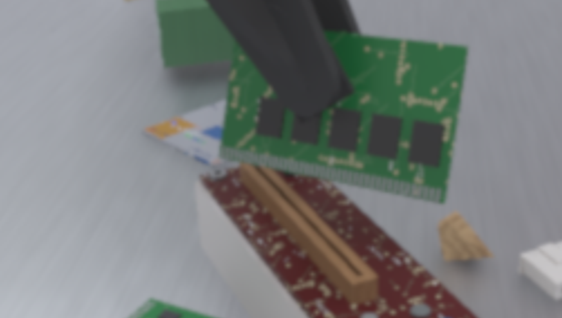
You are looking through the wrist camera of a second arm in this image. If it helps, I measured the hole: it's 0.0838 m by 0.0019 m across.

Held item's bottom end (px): (323, 179)
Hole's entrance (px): (300, 212)
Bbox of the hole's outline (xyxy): [251, 163, 361, 273]
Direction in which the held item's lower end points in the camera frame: [-0.13, 0.98, 0.13]
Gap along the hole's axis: 11 mm
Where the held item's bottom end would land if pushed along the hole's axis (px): (324, 209)
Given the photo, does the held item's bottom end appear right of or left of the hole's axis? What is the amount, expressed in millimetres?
Right, 8 mm
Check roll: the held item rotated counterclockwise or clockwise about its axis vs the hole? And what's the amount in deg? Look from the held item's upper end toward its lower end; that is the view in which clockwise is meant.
Counterclockwise, 31 deg
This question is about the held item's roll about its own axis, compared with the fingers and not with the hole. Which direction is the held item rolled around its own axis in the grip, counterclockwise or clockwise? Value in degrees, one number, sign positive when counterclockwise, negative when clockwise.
3
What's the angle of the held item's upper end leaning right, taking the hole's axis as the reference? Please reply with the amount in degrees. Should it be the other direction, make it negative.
11
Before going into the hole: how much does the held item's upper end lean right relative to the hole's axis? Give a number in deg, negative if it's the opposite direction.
11
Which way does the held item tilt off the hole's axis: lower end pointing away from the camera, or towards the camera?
Towards
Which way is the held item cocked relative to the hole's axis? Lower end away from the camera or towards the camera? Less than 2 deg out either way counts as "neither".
Towards
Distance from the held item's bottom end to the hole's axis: 8 mm
